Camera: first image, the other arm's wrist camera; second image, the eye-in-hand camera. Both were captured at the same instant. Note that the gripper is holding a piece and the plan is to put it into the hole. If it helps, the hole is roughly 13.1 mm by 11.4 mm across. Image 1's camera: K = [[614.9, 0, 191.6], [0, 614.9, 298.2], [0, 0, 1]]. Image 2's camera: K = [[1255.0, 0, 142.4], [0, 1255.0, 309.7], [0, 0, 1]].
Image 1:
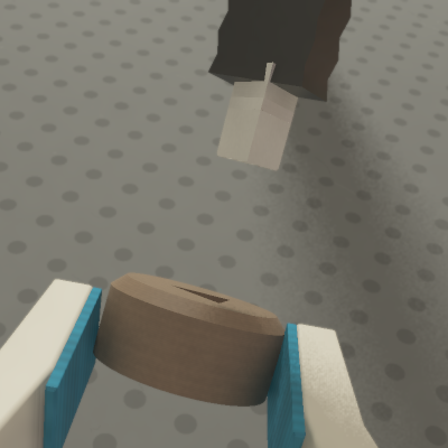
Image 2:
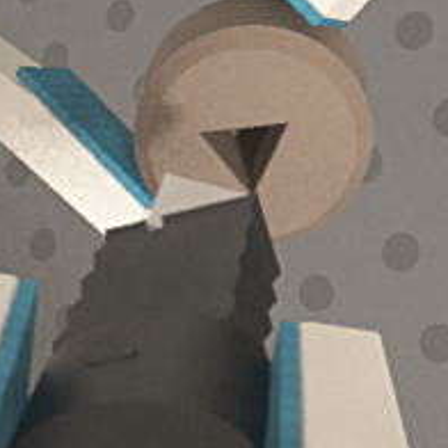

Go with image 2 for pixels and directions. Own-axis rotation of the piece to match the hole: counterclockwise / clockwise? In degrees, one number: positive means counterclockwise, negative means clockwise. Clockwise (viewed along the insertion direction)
21
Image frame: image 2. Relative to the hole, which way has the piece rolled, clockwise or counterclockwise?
Clockwise
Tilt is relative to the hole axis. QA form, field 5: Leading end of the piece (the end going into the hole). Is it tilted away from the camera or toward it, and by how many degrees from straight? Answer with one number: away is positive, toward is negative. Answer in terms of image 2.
5°
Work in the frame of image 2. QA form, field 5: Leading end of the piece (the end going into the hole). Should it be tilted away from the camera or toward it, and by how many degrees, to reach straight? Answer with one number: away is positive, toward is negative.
-5°
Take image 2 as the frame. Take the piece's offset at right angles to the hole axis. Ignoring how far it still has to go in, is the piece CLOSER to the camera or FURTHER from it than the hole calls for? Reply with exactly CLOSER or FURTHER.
CLOSER
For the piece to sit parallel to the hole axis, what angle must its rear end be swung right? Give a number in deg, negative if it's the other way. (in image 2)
4
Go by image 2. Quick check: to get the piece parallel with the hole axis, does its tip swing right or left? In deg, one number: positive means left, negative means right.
4
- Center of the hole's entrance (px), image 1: (206, 295)
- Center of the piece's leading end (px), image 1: (246, 162)
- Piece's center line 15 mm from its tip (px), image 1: (269, 78)
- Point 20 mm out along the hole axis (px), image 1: (235, 196)
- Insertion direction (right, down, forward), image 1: [-0.27, 0.96, 0.10]
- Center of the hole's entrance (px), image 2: (246, 151)
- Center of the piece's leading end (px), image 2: (205, 208)
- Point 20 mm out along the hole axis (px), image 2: (243, 214)
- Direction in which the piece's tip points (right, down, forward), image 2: [0.15, -0.45, 0.88]
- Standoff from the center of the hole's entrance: 26 mm
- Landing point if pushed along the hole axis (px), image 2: (214, 126)
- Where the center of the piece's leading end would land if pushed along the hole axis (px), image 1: (207, 299)
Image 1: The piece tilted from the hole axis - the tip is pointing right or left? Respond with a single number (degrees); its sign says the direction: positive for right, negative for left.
1
